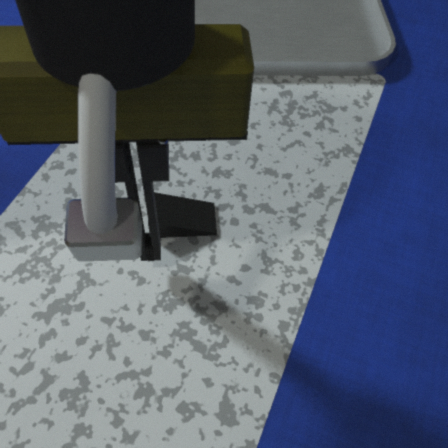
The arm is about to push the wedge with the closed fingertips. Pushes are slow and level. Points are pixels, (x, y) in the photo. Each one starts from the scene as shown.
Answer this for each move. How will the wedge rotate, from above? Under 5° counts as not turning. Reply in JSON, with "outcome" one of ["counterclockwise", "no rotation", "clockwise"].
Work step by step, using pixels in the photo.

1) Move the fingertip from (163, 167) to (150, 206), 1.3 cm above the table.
Center of mass: (174, 216)
Looking along the push, its line passes 2.0 cm right of the center of mass.
Pushing on the right turns it counterclockwise.
Answer: {"outcome": "counterclockwise"}

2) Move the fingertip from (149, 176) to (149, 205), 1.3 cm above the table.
Center of mass: (174, 216)
Looking along the push, its line passes 1.9 cm right of the center of mass.
Pushing on the right turns it counterclockwise.
Answer: {"outcome": "counterclockwise"}
